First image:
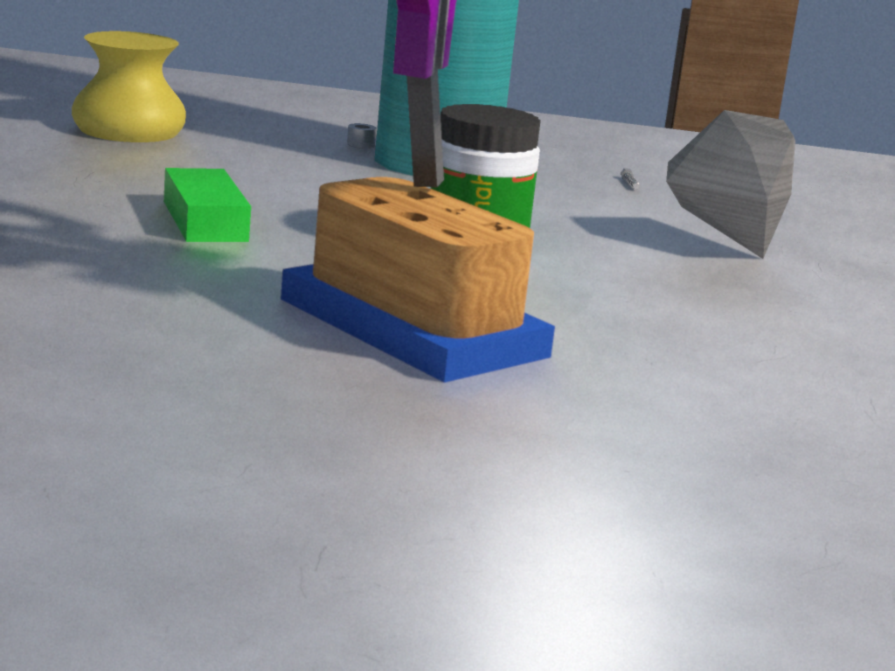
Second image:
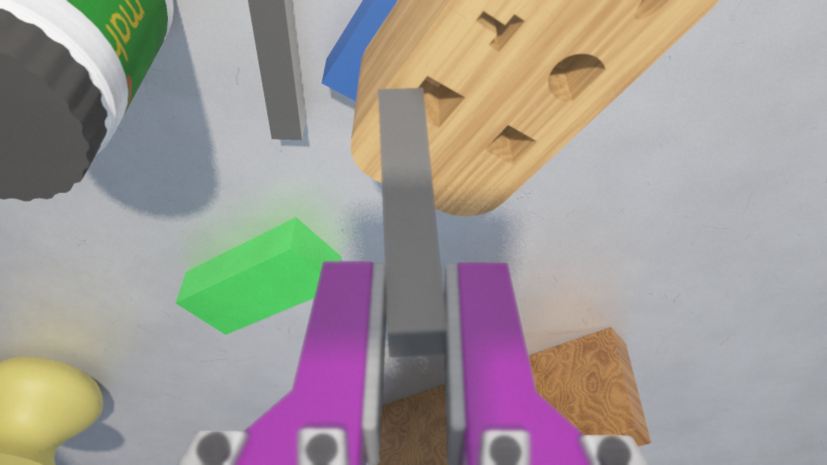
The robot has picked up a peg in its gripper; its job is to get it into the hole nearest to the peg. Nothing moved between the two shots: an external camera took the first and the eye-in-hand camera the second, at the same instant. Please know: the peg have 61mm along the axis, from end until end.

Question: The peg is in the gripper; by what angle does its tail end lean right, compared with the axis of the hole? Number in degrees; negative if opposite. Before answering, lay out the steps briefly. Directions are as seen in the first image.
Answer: Tip at (428, 183)
30 mm back along its center line: (424, 113)
If it were straight, that would be at (435, 113)
The difference has a component of 11.2 px left
At about 2.43 px/mm, that's 11.2 / 2.43 = 4.6 mm
Its tail end leans asin(4.6 / 30) = 9° that way, so its tip points right
Answer: -9
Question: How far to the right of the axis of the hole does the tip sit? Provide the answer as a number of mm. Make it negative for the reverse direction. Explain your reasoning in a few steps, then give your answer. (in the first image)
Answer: Tip at (428, 183), hole at (418, 195)
Gap along the axis ≈ 3.5 mm
Pushed straight in, it lands at (428, 191)
Its miss has a component of 9.5 px right
Scale that way ≈ 2.4 px/mm
Offset = 9.5 / 2.4 = 4.0 mm
Answer: 4.0
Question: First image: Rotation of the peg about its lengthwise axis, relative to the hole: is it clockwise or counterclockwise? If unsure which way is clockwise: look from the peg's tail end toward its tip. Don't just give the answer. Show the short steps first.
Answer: Across its tip, its midline runs from (417, 183) to (440, 183)
Matched to the hole, that would run from (420, 181) to (436, 185)
So it's rolled about 33° counterclockwise
Answer: counterclockwise
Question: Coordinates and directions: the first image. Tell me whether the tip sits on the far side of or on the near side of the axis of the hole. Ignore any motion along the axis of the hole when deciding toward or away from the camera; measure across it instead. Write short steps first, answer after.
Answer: The first image: tip at (428, 183), hole at (418, 195)
The second image: tip at (400, 104), hole at (433, 102)
Let g be the gap along the axis, d the offset away from the first image's camera, and s the offset to the right in the first image
s ≈ 4.0 mm
In the first image it looks 5.2 mm out along the axis: 0.97 g + 0.26 d = 5.2
In the second image it looks -7.6 mm across the axis (right is positive): -0.98 d - 0.22 s = -7.6
Solving: g = 3.5 mm, d = 6.9 mm
Answer: far side
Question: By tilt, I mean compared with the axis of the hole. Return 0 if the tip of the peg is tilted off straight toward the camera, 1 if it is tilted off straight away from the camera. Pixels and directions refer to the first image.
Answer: 1
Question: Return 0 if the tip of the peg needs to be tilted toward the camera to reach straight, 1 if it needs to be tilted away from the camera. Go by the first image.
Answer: 0
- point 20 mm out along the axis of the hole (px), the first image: (422, 148)
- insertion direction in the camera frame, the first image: [-0.10, 0.94, 0.34]
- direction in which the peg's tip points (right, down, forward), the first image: [0.05, 0.93, 0.37]
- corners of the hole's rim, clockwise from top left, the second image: (427, 75), (465, 97), (439, 128), (401, 108)
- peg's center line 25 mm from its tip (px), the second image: (406, 187)
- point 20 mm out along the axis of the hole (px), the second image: (434, 157)
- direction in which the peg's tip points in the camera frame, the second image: [-0.06, -0.82, 0.56]
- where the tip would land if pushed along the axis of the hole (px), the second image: (401, 95)
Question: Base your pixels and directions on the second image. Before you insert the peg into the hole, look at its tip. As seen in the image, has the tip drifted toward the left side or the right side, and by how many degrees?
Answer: The left side, 4 degrees
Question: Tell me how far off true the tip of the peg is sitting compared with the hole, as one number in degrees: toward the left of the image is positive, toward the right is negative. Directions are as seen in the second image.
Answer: 4°
